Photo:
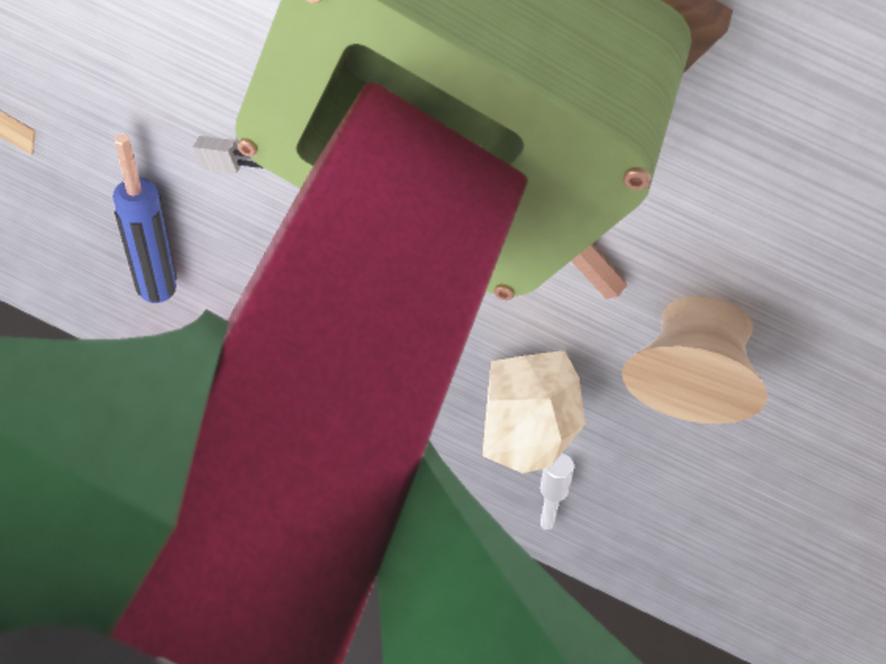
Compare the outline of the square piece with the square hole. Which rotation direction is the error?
Clockwise
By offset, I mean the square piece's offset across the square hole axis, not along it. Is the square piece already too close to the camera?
No
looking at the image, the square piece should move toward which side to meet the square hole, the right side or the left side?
the left side
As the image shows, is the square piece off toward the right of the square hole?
Yes
